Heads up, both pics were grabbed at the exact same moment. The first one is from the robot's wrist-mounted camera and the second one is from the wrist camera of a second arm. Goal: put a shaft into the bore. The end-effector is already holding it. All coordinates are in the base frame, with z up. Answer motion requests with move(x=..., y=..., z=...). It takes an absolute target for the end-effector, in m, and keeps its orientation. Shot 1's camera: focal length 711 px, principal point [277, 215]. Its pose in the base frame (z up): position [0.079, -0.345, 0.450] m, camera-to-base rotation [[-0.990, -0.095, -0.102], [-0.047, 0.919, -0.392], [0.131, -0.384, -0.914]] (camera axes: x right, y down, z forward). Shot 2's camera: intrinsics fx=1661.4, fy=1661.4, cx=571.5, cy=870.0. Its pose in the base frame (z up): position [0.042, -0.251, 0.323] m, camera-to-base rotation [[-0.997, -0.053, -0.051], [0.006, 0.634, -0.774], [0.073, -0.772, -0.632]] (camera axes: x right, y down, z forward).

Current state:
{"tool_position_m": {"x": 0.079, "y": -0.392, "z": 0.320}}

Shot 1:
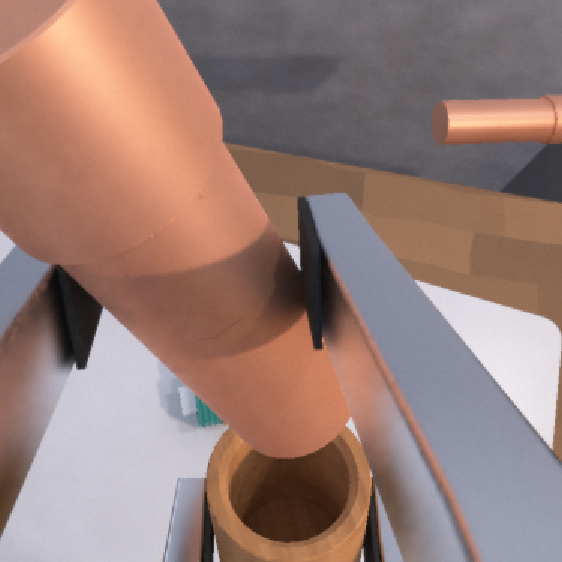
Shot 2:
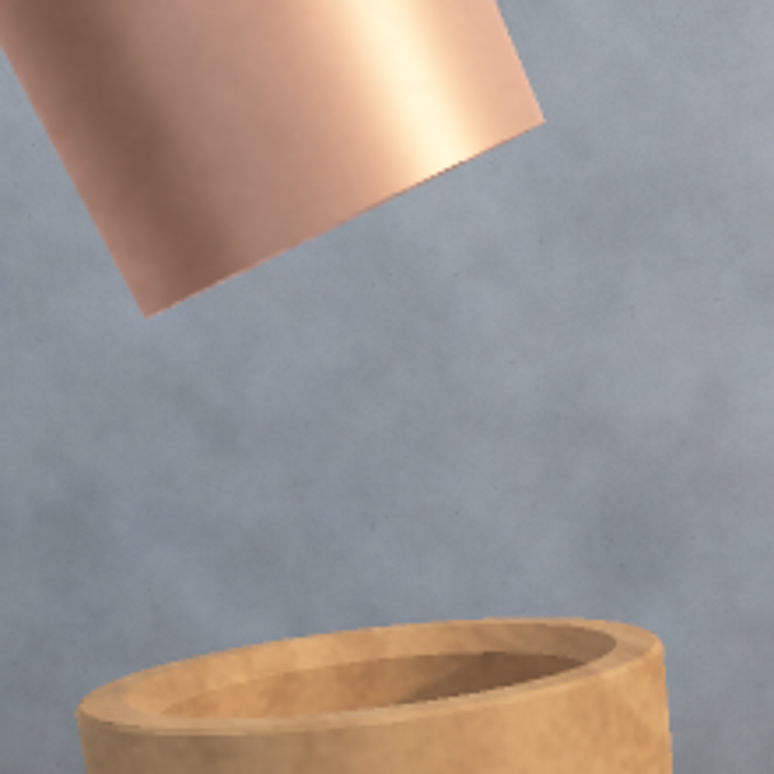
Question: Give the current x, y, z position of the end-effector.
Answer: {"x": 0.079, "y": -0.392, "z": 0.320}
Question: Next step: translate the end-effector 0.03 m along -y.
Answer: move(x=0.079, y=-0.422, z=0.320)
